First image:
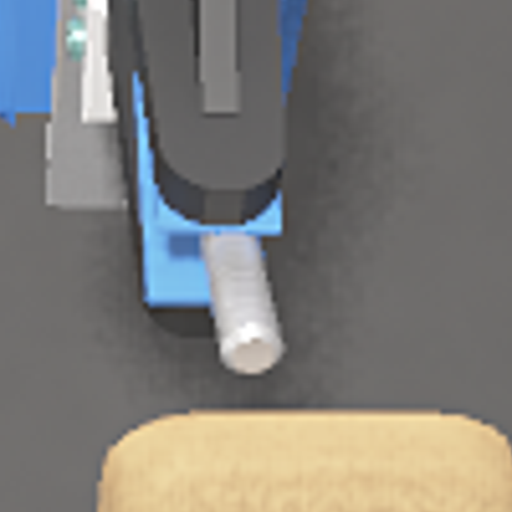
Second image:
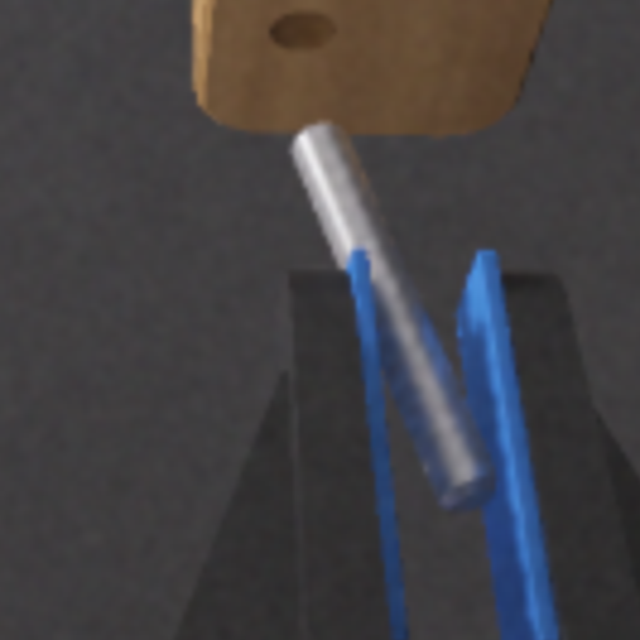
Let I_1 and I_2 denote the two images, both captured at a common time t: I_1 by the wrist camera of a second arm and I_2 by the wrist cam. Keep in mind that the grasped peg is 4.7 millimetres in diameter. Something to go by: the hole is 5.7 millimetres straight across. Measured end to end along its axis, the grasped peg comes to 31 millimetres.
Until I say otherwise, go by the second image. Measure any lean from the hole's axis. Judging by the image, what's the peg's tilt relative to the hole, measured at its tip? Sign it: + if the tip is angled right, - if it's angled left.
-16°

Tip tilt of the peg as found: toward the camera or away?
As found, the tip is tilted 3° toward the camera.
